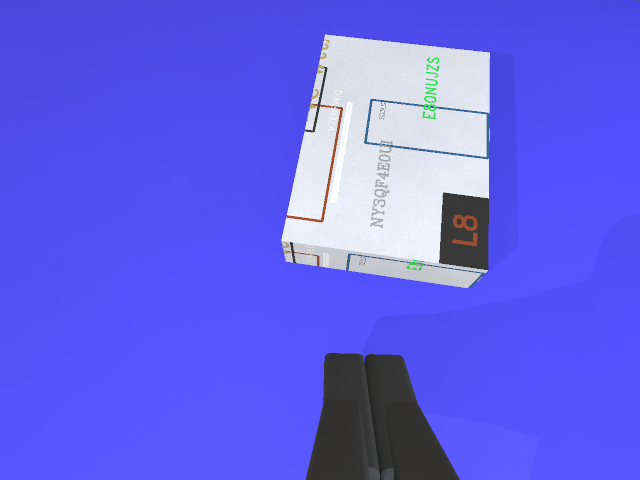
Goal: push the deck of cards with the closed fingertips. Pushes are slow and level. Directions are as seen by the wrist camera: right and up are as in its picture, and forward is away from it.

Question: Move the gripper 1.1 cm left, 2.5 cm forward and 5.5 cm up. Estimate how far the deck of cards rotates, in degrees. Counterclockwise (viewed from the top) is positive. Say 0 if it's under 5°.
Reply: -17

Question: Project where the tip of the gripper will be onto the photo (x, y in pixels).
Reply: [321, 187]

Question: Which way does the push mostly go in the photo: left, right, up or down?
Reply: up

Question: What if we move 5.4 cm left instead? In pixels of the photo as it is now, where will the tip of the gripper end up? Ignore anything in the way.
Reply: [157, 387]
